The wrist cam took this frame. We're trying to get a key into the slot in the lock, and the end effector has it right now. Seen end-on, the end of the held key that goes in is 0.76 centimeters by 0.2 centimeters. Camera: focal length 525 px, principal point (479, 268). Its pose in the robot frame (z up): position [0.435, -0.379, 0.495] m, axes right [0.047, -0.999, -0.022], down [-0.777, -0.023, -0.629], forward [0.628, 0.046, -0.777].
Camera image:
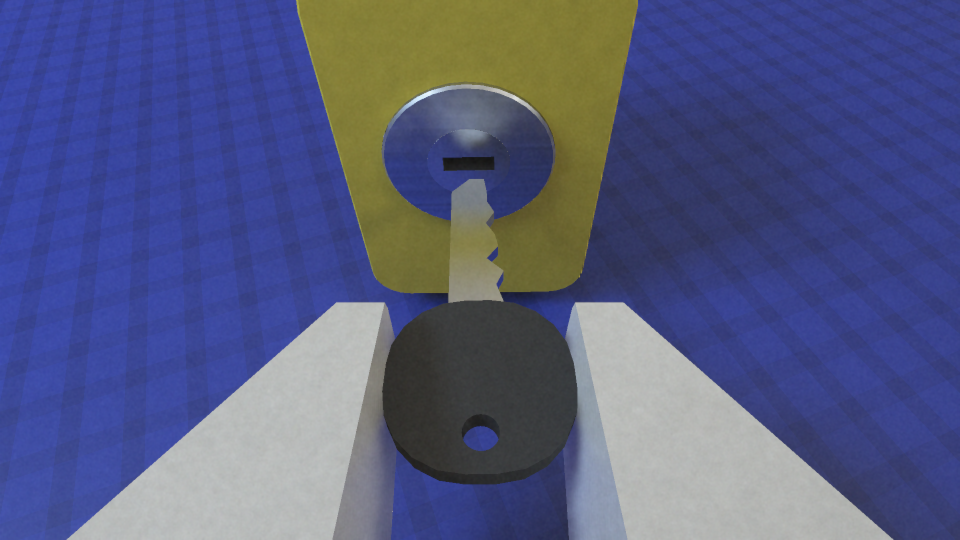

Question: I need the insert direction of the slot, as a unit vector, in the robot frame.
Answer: [1.00, 0.05, 0.00]
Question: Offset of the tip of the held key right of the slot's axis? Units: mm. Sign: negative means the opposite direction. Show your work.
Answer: Tip at (476, 184), slot at (468, 163)
Gap along the axis ≈ 5.1 mm
Pushed straight in, it lands at (476, 163)
Its miss has a component of 8.0 px right
Scale that way ≈ 6.08 px/mm
Offset = 8.0 / 6.08 = 1.3 mm
Final answer: +1.3
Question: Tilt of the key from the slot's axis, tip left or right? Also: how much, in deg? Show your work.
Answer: Tip at (476, 184)
30 mm back along its center line: (479, 345)
If it were straight, that would be at (475, 350)
The difference has a component of 3.6 px right
At about 8.22 px/mm, that's 3.6 / 8.22 = 0.4 mm
Its rear end leans asin(0.4 / 30) = 1° that way, so its tip points left
Final answer: 1° left
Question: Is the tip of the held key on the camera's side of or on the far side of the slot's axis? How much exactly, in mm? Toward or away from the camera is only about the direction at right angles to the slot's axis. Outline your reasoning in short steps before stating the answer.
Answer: Tip at (476, 184), slot at (468, 163)
Gap along the axis ≈ 5.1 mm
Pushed straight in, it lands at (476, 163)
Its miss has a component of 0.6 px towards the camera
Scale that way ≈ 4.77 px/mm
Offset = 0.6 / 4.77 = 0.1 mm
Final answer: 0.1 mm to the camera's side
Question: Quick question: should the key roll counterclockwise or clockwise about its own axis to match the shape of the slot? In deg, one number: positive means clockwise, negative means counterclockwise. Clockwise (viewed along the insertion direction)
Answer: -1
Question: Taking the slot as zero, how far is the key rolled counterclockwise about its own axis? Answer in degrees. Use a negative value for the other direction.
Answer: -1
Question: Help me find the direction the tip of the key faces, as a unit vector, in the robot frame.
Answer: [1.00, 0.06, -0.03]
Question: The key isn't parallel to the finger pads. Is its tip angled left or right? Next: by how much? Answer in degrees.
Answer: 1° left
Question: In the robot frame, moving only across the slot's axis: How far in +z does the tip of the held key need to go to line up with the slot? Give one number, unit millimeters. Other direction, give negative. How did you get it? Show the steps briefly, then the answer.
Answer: Move right ≈ -1.3 mm, along [0.05, -1.00, -0.04]
Move away from the camera ≈ 0.1 mm, along [0.00, 0.04, -1.00]
z: -1.3 × -0.04 + 0.1 × -1.0 = 0.0 mm
Final answer: 0.0
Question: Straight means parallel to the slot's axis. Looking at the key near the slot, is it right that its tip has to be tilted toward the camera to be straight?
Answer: Yes
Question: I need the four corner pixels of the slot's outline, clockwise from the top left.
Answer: (442, 157), (494, 156), (494, 169), (443, 170)
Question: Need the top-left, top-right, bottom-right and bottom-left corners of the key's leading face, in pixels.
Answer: (469, 179), (483, 179), (483, 189), (469, 189)
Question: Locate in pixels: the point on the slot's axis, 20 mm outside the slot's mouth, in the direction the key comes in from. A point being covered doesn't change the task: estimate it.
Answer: (466, 256)
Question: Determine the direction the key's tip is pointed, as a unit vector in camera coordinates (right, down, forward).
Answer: [-0.02, -0.76, 0.65]
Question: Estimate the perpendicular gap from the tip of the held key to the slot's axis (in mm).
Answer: 1.3
